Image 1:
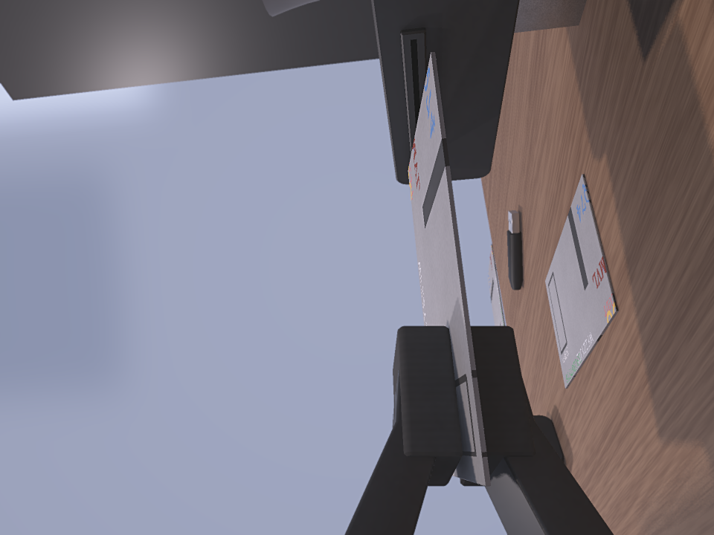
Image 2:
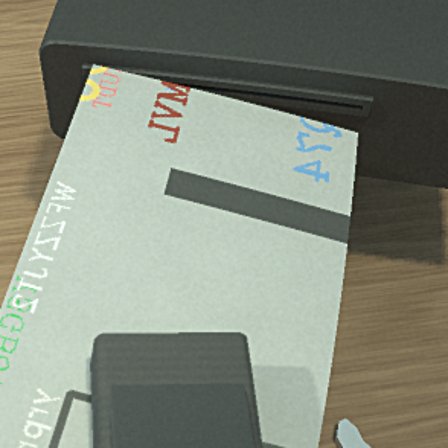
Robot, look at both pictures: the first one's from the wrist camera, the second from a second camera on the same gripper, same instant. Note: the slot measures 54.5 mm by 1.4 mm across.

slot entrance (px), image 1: (417, 115)
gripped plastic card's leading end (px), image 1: (419, 121)
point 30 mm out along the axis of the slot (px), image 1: (425, 221)
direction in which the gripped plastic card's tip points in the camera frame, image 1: [-0.07, -0.95, 0.30]
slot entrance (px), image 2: (226, 91)
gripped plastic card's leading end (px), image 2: (226, 97)
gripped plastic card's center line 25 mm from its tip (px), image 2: (203, 197)
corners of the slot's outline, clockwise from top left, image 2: (96, 75), (358, 105), (357, 110), (96, 80)
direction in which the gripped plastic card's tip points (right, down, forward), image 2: [0.30, -0.81, 0.49]
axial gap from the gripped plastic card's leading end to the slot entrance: 1.7 mm
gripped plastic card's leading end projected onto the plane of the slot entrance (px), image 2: (227, 91)
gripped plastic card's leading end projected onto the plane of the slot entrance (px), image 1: (418, 115)
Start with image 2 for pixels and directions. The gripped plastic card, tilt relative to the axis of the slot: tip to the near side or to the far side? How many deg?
near side, 2°
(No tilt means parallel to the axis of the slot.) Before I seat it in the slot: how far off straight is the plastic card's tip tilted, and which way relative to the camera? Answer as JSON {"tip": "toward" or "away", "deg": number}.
{"tip": "toward", "deg": 2}
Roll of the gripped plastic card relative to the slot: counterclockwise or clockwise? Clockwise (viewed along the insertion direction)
clockwise
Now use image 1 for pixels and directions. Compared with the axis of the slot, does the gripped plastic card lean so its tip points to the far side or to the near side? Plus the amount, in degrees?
near side, 4°
